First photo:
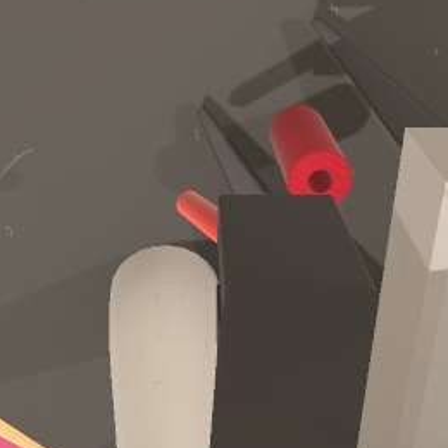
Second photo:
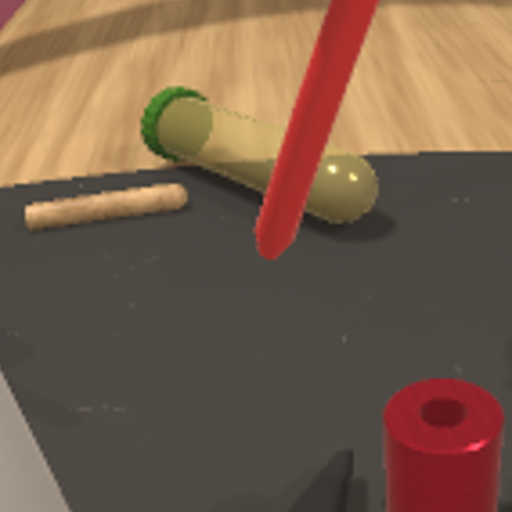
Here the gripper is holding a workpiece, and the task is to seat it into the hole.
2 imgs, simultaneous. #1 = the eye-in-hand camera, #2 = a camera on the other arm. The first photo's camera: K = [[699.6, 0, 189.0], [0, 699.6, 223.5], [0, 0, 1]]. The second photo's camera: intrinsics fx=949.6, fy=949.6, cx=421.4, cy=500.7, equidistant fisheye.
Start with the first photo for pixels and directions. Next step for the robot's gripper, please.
Tilt the workpiece's rear end 20° left and 6° to the far side, pivoting on its tip. Move the workpiece 32.3 mm right and 10.1 mm to the far side. Then slide it straight in.
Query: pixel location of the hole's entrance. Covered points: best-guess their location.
x=320, y=181
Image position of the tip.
x=183, y=199
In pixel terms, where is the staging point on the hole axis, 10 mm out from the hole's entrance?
x=328, y=199
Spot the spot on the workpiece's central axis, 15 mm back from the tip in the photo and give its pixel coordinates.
x=206, y=216
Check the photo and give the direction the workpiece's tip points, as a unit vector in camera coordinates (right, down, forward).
[-0.32, -0.27, 0.91]
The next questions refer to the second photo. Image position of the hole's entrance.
x=443, y=412
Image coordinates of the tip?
x=268, y=253
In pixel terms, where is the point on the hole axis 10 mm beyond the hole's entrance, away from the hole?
x=444, y=349
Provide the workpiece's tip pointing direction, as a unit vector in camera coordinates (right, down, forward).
[-0.35, 0.65, 0.68]
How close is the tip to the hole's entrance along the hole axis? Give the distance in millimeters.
11.6 mm
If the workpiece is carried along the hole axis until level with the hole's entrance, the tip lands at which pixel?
x=275, y=320
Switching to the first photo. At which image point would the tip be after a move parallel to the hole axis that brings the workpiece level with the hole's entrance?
x=182, y=178
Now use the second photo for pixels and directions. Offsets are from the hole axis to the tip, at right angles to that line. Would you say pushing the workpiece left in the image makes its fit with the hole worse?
Yes
